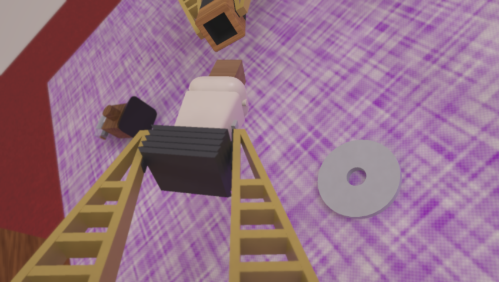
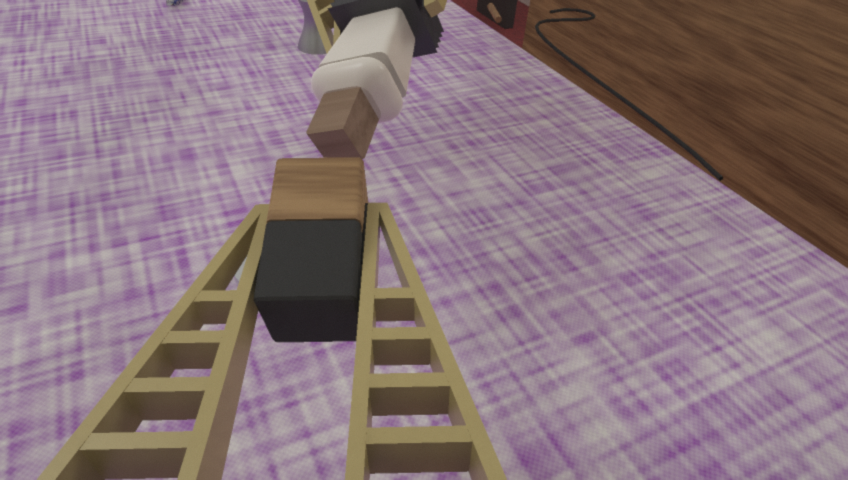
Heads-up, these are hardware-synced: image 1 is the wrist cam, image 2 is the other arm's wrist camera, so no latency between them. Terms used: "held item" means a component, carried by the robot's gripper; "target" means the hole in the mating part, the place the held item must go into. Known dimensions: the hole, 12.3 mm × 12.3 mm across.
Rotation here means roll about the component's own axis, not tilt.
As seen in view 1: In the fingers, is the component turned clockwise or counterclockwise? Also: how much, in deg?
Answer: Counterclockwise, 8°
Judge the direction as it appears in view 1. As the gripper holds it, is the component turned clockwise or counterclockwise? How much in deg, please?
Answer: Counterclockwise, 8°
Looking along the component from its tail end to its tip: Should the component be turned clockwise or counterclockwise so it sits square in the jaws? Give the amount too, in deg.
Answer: Clockwise, 8°
